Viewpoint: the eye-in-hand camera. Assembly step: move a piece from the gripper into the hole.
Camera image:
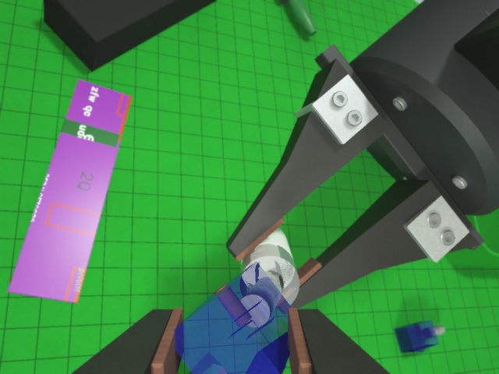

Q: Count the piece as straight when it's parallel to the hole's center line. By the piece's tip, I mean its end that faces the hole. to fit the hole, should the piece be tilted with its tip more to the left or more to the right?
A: left
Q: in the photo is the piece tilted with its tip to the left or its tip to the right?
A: right
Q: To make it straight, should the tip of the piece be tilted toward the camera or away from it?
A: The tip should be tilted 7.0° toward the camera.
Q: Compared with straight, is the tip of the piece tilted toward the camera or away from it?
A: The tip is tilted 7.0° away from the camera.
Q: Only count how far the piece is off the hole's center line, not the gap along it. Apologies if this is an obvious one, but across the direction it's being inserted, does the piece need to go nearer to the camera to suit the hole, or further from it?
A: further
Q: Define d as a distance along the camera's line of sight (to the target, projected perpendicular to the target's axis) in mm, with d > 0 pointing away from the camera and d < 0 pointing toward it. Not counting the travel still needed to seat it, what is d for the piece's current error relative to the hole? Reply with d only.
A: -6.2
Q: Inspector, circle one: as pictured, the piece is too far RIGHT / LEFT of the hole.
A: Left
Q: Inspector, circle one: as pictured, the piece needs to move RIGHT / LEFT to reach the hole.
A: Right
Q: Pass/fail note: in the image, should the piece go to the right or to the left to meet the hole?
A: To the right
